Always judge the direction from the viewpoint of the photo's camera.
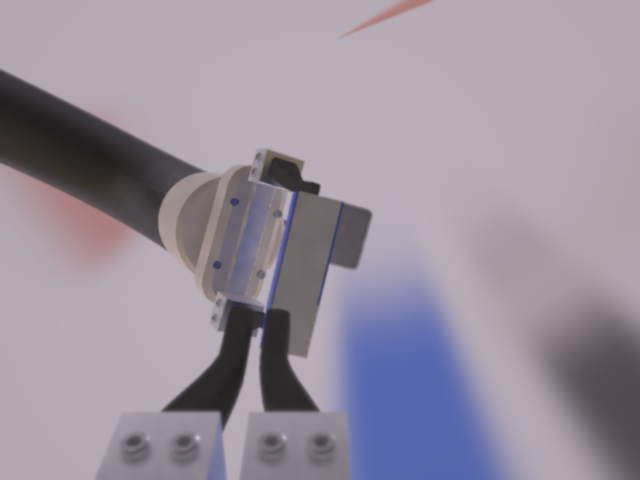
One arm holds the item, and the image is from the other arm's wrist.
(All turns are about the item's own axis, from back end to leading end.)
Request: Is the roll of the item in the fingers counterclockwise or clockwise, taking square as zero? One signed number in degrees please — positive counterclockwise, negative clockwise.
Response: 2

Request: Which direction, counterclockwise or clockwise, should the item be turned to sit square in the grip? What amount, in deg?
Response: 2 degrees clockwise
